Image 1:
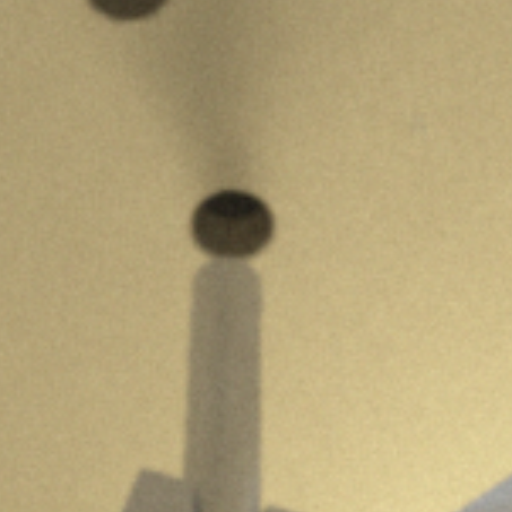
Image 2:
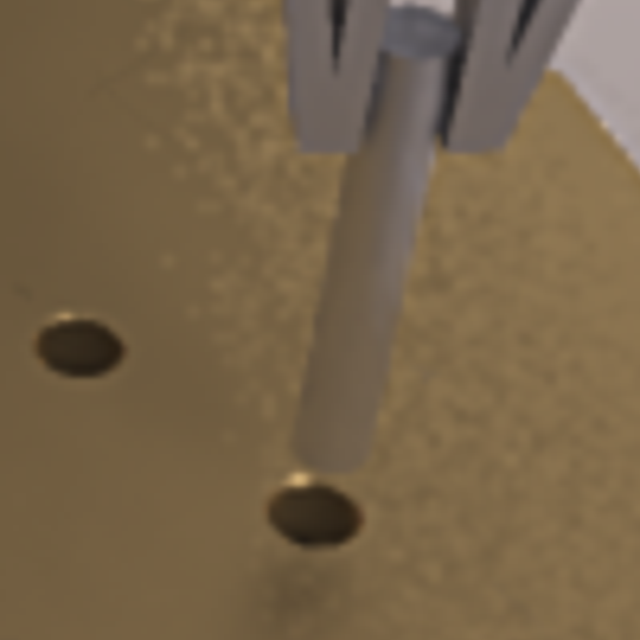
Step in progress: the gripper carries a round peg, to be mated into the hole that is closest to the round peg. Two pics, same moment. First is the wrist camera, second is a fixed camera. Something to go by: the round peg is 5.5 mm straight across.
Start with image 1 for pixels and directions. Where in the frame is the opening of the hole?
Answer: (232, 226)

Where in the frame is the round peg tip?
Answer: (226, 286)

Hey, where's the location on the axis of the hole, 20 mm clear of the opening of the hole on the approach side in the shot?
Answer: (229, 370)

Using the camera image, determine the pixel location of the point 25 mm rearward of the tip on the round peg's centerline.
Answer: (221, 483)

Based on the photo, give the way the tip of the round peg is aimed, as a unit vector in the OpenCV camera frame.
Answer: [0.00, -0.54, 0.84]

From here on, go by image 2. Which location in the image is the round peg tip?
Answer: (331, 446)

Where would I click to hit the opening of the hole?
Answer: (314, 512)

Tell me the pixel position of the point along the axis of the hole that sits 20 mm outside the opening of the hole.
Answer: (356, 304)

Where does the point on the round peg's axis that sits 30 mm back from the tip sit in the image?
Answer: (399, 108)

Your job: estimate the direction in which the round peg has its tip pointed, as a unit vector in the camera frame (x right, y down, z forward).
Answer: [0.00, 0.68, 0.74]

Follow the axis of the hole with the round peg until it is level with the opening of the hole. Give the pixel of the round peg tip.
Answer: (315, 520)

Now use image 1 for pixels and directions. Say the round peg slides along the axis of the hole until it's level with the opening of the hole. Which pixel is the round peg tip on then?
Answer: (228, 235)

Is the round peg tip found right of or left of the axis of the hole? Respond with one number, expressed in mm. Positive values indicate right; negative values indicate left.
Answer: -0.3

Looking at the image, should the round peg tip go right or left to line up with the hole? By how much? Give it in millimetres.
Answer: Right, 0.3 mm

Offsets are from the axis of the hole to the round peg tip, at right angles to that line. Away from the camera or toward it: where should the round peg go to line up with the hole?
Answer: Toward it

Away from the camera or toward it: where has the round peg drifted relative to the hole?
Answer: Away from it
